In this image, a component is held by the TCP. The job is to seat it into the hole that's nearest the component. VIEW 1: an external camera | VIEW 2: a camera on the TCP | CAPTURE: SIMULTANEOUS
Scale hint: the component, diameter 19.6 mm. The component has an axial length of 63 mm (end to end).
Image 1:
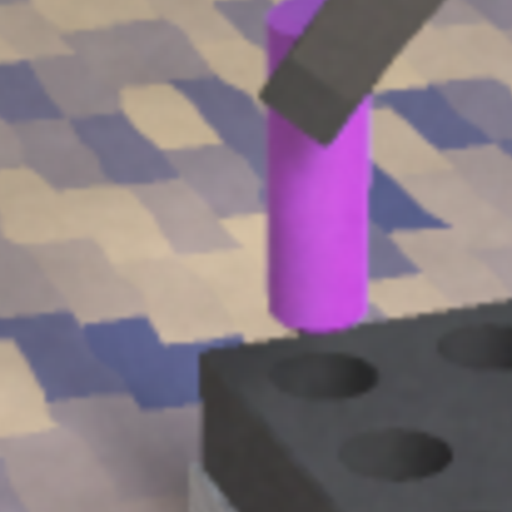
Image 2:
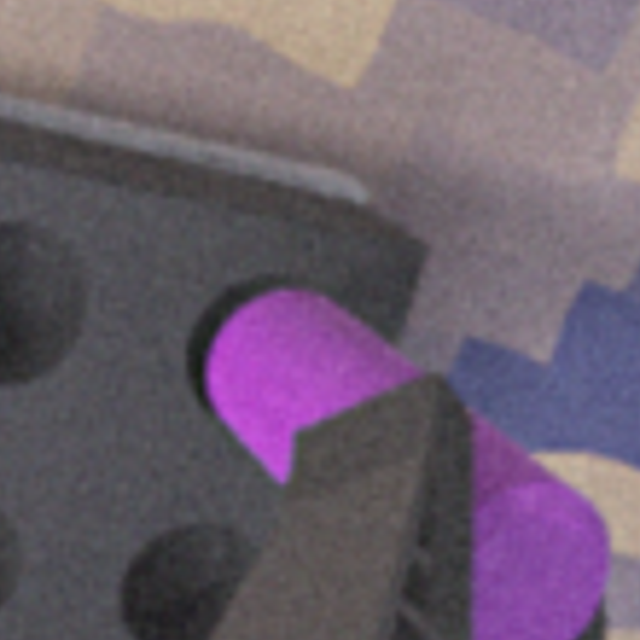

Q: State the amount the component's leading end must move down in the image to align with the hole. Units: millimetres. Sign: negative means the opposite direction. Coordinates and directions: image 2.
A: 5.2
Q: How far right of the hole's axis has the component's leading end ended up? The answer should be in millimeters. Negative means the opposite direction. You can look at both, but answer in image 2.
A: -3.5
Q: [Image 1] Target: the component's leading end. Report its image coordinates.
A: (317, 316)
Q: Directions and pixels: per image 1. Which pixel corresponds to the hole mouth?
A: (324, 376)
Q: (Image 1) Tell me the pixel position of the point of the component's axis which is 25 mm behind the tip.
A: (317, 198)
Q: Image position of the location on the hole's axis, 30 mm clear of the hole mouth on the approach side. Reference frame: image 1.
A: (325, 236)
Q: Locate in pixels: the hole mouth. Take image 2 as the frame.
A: (262, 352)
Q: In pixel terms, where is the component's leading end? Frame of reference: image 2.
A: (279, 361)
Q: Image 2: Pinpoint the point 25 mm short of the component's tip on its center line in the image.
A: (360, 436)
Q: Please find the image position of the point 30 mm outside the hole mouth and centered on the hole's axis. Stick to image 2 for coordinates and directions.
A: (353, 438)
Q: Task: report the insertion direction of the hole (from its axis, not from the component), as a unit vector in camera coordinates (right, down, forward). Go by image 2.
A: [-0.48, -0.28, 0.83]
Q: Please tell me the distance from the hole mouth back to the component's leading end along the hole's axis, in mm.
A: 15.7
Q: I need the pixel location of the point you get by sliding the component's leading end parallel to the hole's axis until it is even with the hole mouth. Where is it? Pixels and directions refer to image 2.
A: (235, 320)
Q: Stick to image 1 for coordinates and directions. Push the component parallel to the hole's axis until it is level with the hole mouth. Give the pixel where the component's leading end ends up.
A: (316, 389)
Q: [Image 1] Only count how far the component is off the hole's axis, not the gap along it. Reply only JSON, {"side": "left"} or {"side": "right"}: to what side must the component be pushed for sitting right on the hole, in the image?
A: {"side": "right"}
